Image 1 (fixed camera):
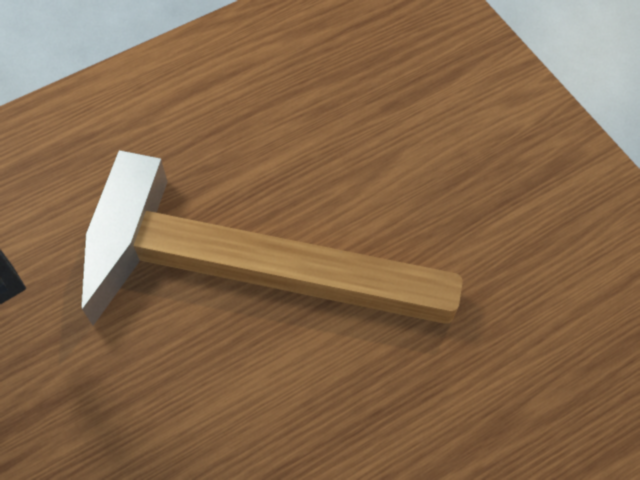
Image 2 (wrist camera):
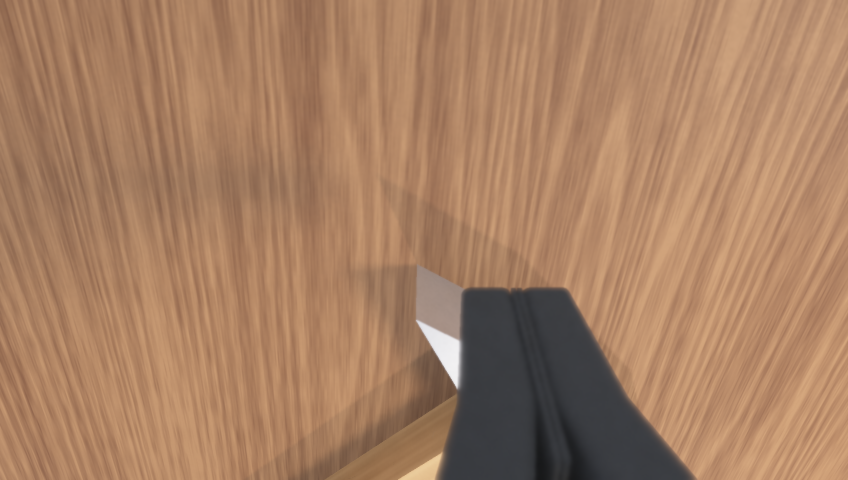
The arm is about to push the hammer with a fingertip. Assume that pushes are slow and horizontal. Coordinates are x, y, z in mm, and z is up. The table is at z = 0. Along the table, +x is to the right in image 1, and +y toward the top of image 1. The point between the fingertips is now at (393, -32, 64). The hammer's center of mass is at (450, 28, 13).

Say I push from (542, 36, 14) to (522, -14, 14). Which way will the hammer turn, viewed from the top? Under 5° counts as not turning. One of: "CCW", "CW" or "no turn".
CW
